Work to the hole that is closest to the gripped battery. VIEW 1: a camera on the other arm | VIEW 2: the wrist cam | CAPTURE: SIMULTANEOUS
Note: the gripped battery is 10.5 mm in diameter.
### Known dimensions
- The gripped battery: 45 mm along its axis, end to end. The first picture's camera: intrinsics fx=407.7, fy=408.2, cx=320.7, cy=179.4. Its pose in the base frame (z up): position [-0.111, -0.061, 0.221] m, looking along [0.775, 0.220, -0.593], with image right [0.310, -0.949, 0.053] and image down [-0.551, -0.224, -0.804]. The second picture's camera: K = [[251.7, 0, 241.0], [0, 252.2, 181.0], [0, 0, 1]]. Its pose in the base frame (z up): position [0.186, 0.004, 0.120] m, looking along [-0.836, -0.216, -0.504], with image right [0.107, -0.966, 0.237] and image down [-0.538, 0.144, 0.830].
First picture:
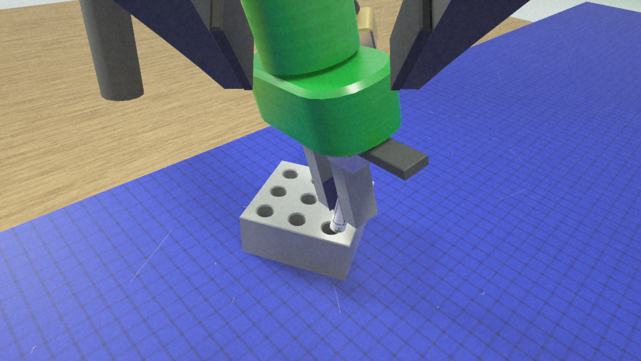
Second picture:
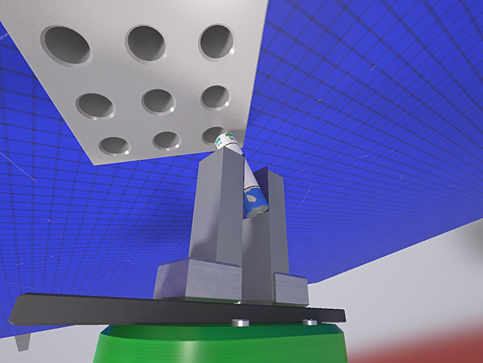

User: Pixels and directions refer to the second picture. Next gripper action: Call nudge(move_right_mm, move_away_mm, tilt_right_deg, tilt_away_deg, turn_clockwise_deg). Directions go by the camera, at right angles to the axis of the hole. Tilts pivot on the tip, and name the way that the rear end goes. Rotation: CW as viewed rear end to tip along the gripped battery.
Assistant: nudge(-4.6, -1.5, -8, -1, 0)
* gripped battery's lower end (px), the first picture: [337, 227]
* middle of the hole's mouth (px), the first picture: [330, 227]
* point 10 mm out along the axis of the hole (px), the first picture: [331, 216]
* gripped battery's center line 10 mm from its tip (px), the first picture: [340, 216]
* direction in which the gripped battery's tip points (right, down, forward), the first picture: [-0.18, 0.77, 0.61]
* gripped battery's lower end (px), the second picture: [224, 139]
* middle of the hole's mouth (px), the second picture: [215, 136]
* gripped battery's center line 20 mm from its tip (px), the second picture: [238, 169]
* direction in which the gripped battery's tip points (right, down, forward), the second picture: [-0.36, -0.80, 0.48]
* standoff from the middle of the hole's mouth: 2.3 mm
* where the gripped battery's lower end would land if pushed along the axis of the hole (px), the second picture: [224, 136]
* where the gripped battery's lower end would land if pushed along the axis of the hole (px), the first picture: [337, 230]
